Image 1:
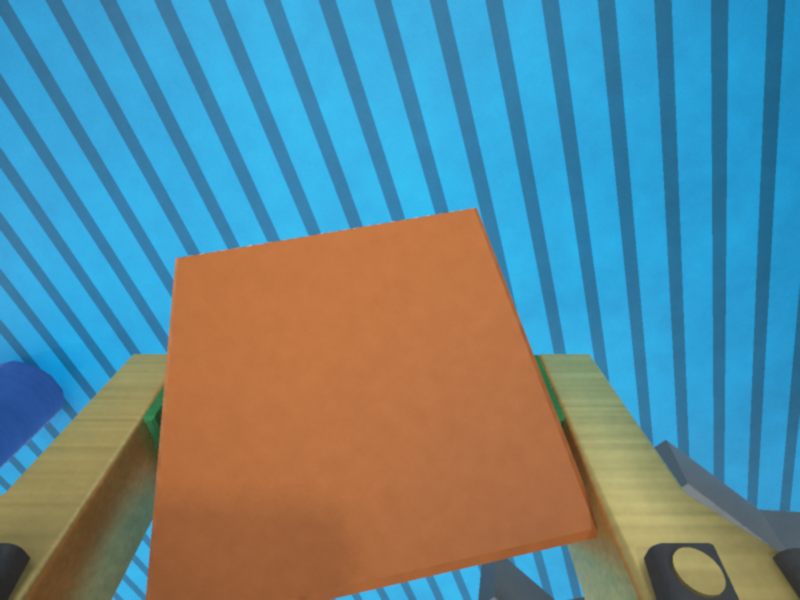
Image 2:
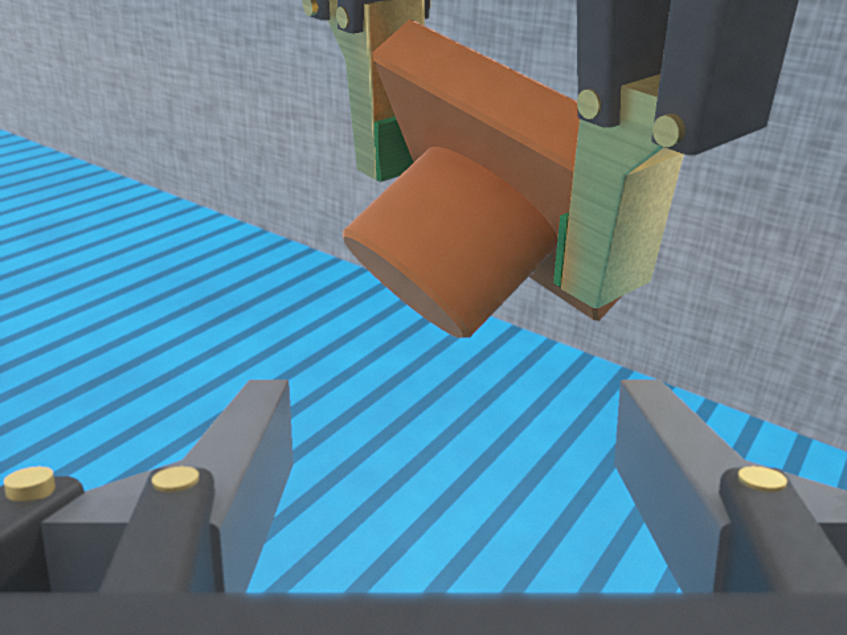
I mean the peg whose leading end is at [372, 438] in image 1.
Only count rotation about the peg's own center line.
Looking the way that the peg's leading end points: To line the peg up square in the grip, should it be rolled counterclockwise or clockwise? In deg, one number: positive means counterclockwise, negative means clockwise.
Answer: -11

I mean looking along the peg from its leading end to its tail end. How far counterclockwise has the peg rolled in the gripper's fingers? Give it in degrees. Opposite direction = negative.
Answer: -11
